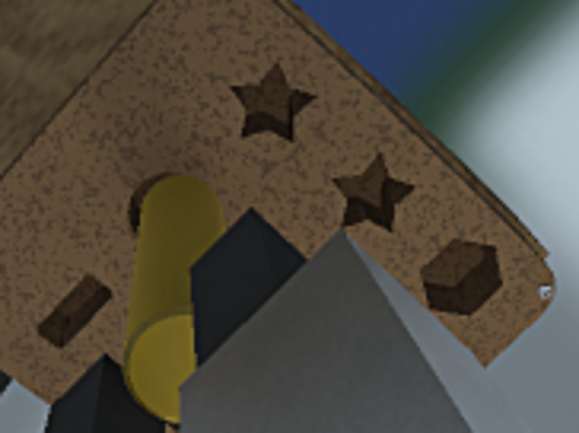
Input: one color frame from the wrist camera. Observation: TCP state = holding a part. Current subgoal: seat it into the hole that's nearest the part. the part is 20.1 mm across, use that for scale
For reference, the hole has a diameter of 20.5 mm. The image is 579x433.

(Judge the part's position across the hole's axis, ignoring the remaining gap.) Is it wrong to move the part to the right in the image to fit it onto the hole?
Yes
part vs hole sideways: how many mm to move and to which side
3 mm, left
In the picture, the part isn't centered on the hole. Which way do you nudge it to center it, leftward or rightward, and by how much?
Leftward, 3 mm
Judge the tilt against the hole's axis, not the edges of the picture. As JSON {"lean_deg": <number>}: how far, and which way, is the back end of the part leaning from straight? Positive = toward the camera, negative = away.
{"lean_deg": 6}
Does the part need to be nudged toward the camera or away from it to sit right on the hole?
Away from it
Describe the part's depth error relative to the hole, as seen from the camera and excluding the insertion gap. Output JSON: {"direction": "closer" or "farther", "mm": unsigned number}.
{"direction": "closer", "mm": 1}
